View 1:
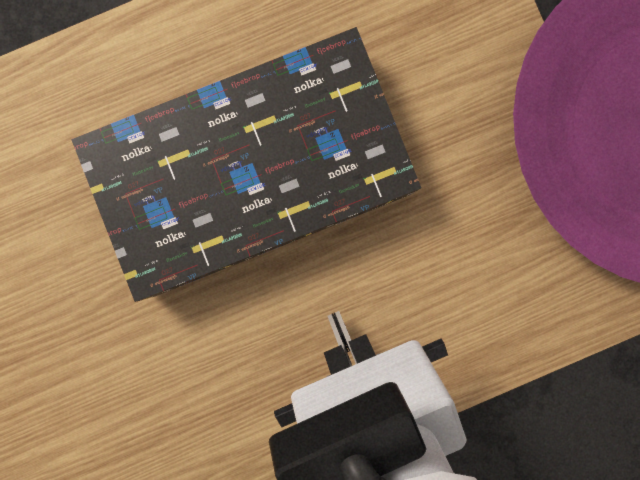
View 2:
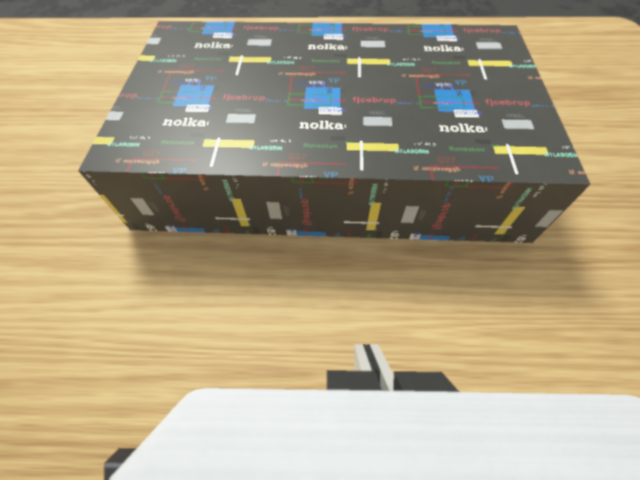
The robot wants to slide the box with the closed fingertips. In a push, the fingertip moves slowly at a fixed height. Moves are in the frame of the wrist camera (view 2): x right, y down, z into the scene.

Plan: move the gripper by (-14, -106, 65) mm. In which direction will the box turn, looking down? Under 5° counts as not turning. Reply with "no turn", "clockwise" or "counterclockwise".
no turn
